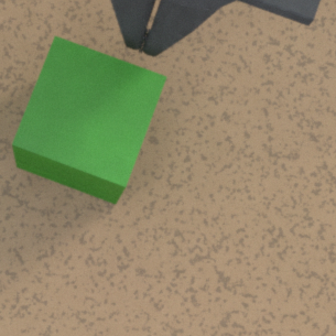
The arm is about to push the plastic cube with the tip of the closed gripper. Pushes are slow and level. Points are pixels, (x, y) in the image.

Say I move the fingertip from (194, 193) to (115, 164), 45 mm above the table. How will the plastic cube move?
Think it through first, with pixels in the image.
In the image, it goes mostly left.
The center of mass is at (87, 124). Projected to the push's height, it's at (89, 114).
The push's line passes below the center of mass.
Pushing left, below the center of mass, turns it clockwise.
Answer: It slides, and turns clockwise by about 15° (seen from above).
